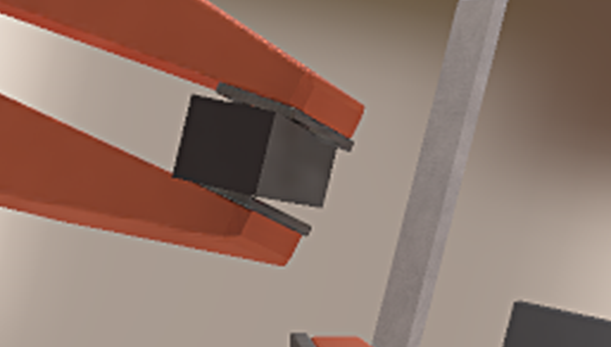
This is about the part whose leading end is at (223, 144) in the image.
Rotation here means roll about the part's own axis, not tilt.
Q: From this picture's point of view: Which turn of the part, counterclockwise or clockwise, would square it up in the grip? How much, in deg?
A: clockwise, 12°
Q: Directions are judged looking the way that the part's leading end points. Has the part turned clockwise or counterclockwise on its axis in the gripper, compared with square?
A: clockwise
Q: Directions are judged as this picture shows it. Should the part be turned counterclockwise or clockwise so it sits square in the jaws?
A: clockwise
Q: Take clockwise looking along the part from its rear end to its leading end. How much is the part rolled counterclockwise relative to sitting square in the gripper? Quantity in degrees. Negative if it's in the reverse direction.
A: -12
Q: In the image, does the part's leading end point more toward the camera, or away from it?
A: toward
